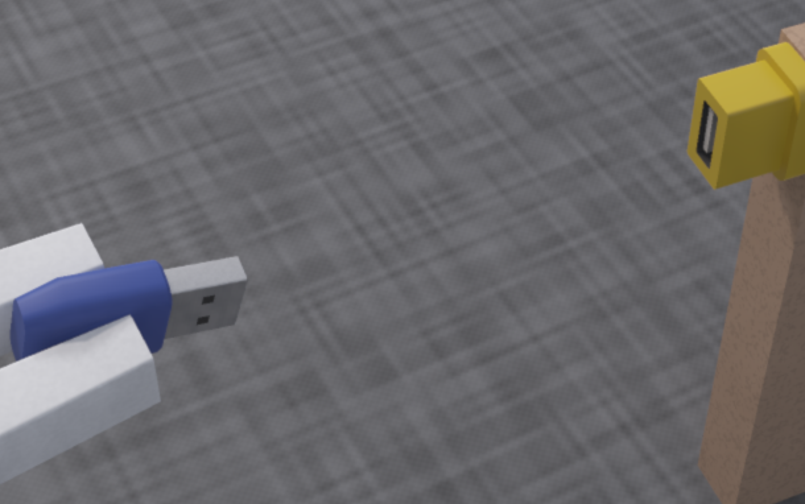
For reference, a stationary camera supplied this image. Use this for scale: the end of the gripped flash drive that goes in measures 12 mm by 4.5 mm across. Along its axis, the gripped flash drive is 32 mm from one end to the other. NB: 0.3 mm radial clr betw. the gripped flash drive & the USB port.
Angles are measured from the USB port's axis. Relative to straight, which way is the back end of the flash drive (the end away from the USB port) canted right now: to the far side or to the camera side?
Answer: Camera side

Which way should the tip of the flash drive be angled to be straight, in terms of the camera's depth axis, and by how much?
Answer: Toward the camera, 10°

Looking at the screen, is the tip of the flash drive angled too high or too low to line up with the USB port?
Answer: Too low

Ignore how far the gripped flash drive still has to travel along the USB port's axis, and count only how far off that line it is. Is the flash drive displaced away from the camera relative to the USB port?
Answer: No

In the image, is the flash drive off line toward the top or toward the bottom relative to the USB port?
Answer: Toward the bottom

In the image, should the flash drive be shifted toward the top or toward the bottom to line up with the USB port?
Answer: Toward the top

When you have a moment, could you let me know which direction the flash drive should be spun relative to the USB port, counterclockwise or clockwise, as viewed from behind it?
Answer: Counterclockwise

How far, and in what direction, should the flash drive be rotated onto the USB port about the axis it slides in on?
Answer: 10 degrees counterclockwise
